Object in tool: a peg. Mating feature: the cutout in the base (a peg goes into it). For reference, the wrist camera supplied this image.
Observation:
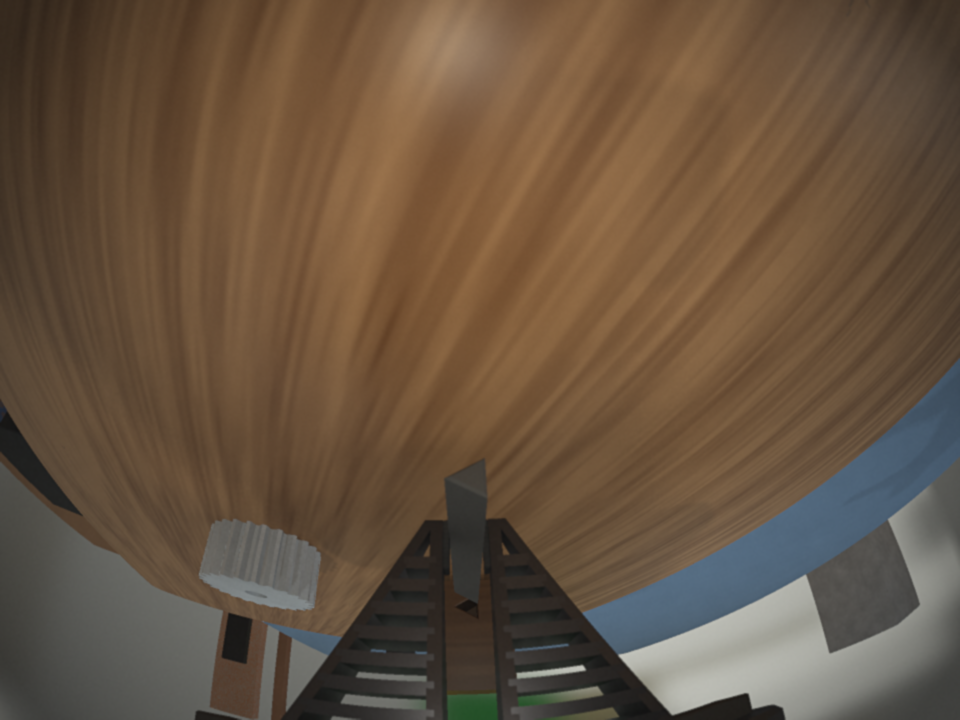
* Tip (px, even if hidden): [469, 592]
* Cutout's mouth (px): [470, 606]
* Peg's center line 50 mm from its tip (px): [470, 546]
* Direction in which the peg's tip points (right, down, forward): [-0.03, 0.75, 0.66]
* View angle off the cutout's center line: 12 degrees

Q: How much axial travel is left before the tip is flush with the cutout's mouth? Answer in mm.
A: Hard to tell from nearly end-on: roughly 24 to 44 mm. A side view would settle it.
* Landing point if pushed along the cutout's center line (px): [470, 605]
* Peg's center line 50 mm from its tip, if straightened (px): [468, 551]

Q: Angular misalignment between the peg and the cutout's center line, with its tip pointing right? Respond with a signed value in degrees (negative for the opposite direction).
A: -1

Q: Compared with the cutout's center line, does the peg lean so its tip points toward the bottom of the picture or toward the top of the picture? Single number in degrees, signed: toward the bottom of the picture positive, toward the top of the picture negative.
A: 2

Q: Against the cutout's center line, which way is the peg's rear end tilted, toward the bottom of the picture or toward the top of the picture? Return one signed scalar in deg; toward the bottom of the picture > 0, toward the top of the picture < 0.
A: -2

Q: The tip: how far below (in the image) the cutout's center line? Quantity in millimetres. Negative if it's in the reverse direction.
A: -0.3

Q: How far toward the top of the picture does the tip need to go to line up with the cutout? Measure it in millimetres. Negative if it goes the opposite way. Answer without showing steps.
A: -0.3

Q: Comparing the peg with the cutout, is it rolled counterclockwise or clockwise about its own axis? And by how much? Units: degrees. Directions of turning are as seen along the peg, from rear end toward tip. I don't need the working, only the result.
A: 0 degrees

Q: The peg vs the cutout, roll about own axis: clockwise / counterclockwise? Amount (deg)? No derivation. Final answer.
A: 0 degrees
